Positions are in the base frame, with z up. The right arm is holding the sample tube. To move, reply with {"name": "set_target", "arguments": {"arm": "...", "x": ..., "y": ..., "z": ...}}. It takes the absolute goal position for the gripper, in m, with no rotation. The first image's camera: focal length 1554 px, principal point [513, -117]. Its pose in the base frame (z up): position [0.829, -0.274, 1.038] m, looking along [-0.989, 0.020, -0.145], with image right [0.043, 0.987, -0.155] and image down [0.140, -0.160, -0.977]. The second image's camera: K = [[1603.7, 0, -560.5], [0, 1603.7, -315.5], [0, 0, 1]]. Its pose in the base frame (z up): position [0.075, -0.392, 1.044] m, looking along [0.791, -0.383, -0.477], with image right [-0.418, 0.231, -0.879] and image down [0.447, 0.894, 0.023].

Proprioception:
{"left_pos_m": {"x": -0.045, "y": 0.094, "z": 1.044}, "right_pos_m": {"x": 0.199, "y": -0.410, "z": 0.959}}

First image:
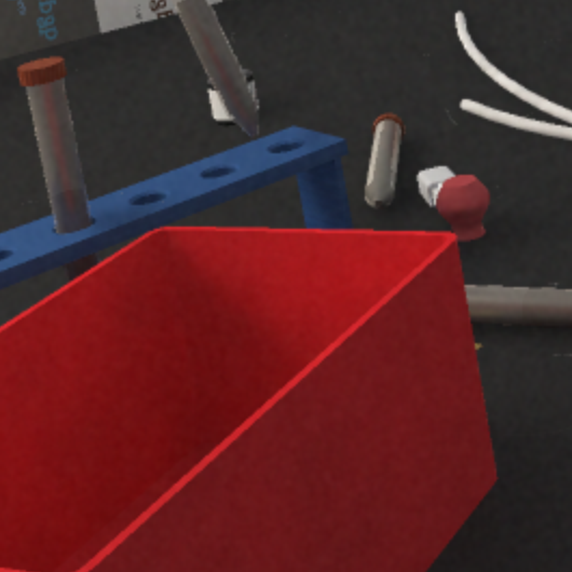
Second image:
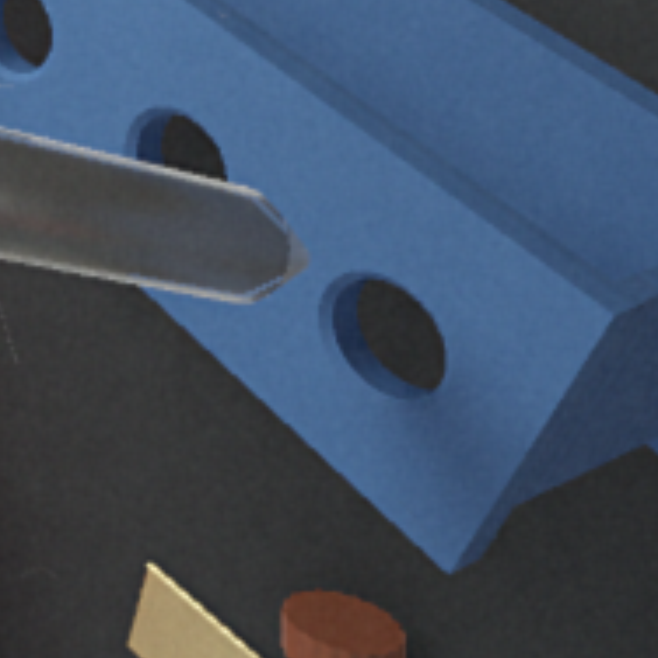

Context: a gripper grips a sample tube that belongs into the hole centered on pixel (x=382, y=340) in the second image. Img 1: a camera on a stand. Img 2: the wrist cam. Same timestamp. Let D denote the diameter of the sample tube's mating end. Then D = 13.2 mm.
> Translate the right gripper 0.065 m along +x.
{"name": "set_target", "arguments": {"arm": "right", "x": 0.264, "y": -0.410, "z": 0.959}}

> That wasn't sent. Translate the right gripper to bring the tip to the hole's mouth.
{"name": "set_target", "arguments": {"arm": "right", "x": 0.198, "y": -0.399, "z": 0.952}}
